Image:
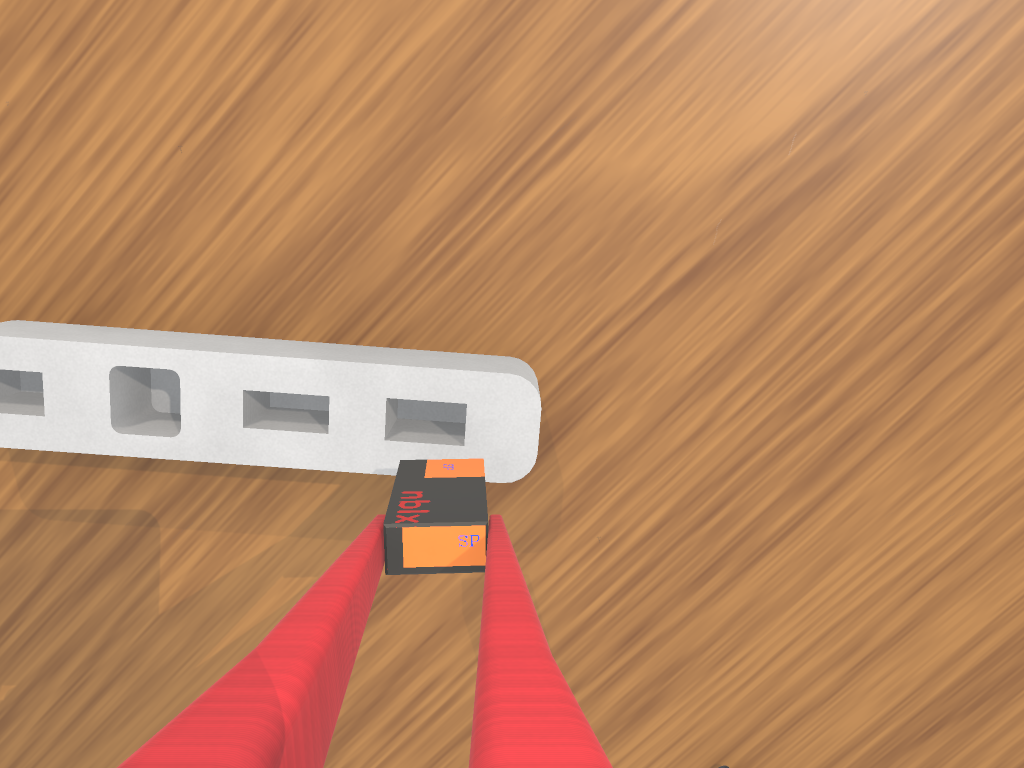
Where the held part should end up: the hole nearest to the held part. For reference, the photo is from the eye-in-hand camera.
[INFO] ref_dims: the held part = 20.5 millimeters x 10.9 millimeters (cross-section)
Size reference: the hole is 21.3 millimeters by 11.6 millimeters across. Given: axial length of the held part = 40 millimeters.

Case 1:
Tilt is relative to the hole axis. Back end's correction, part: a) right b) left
b

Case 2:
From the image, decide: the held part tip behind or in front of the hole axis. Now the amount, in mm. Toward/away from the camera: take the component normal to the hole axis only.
Behind, 8.4 mm

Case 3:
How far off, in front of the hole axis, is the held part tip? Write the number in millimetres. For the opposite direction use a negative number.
-8.4

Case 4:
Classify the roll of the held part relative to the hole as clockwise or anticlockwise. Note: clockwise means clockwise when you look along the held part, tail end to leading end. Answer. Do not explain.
Anticlockwise

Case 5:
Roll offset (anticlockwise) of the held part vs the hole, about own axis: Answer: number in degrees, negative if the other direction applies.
+4

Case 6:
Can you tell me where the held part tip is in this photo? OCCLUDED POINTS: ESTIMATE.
x=442, y=479

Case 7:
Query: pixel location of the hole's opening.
x=425, y=422

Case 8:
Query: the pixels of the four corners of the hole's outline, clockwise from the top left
x=386, y=397, x=467, y=403, x=464, y=446, x=384, y=440

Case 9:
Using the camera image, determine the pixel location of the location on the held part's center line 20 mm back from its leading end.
x=439, y=510

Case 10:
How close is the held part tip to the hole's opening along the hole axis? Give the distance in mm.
14.6 mm

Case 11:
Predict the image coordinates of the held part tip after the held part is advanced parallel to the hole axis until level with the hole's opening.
x=447, y=461

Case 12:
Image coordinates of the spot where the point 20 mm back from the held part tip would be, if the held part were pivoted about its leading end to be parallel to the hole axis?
x=434, y=509

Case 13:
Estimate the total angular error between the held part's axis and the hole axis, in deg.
3°
